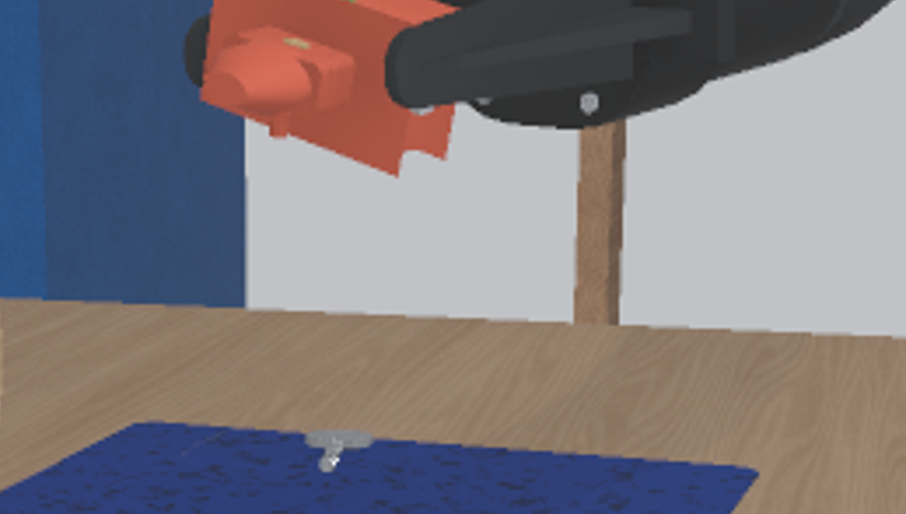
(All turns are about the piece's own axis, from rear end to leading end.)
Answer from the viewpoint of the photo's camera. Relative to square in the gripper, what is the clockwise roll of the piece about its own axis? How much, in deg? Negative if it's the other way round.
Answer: 15
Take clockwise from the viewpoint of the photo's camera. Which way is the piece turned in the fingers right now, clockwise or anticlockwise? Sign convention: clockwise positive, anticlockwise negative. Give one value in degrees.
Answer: 15
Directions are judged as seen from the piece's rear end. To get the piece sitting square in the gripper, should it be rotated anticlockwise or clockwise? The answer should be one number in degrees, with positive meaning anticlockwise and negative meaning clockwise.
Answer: -15
